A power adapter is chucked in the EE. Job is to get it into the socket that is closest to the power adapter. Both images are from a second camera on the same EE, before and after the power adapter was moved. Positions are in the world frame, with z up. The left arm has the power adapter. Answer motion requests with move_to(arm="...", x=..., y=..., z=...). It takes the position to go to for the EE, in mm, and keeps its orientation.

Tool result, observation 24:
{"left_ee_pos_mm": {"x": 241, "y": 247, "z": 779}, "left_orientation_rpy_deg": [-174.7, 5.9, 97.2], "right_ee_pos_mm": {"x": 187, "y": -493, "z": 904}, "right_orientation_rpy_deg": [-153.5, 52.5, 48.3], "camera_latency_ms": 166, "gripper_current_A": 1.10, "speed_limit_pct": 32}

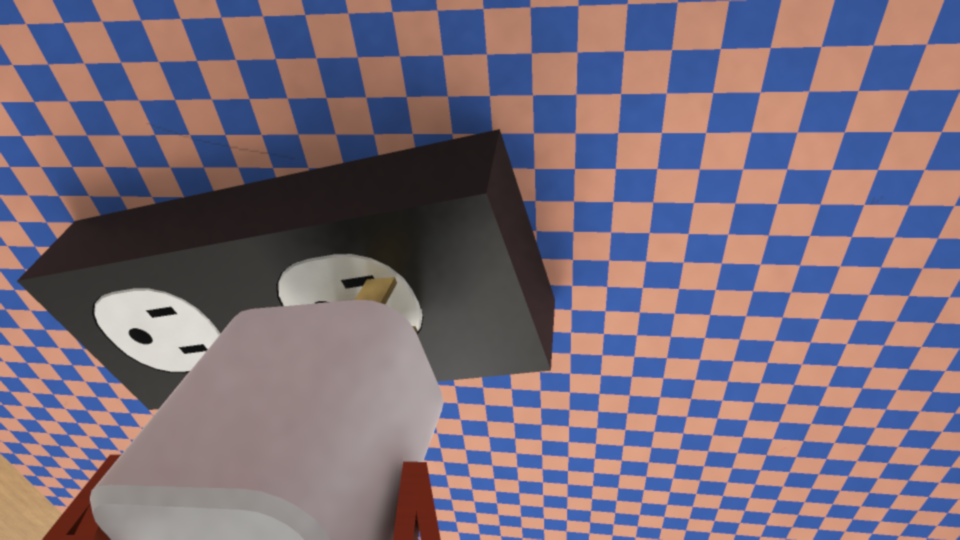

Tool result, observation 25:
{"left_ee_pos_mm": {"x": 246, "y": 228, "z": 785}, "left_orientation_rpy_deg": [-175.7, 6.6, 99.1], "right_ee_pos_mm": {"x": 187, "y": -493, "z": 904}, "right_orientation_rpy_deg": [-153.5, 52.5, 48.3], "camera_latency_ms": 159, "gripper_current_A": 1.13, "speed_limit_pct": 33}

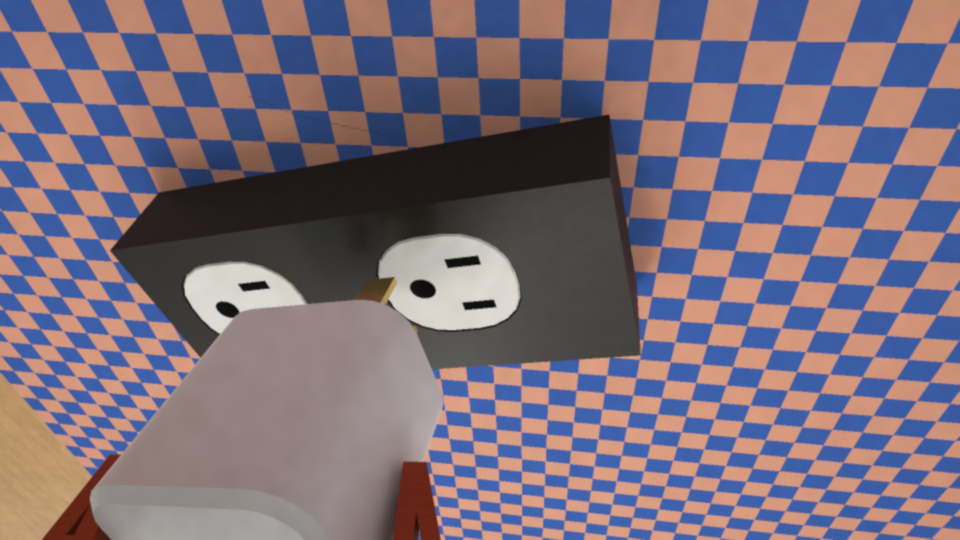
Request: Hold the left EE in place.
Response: move_to(arm="left", x=246, y=228, z=785)
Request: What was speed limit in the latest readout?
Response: 33%
